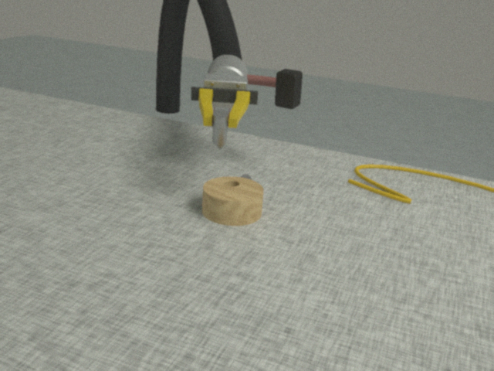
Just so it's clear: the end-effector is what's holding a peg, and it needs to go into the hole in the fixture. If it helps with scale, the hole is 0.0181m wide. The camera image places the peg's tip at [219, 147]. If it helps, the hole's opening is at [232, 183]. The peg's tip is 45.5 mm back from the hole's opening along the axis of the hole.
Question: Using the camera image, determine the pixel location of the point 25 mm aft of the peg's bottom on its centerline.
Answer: [220, 131]
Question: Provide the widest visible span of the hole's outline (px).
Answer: 15
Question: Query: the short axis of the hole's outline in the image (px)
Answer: 6
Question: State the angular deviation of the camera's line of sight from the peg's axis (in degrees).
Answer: 50
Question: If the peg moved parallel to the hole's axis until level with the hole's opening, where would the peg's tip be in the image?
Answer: [217, 182]
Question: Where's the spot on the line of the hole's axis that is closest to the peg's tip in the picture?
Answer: [234, 148]
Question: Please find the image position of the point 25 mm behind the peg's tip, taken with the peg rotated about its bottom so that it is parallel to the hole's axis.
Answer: [220, 127]
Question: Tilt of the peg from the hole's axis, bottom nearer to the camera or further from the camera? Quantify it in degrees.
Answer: 20° further
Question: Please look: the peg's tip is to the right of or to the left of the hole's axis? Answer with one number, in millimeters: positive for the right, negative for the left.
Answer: -17.5
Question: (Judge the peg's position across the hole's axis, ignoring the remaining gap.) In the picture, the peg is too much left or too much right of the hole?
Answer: Too much left
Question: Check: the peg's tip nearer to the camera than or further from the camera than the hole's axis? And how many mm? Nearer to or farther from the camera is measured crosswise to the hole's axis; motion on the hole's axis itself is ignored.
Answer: Hard to tell from this view: probably between 10.0 mm nearer and 3.0 mm further. I'd look again from closer, or from another side.
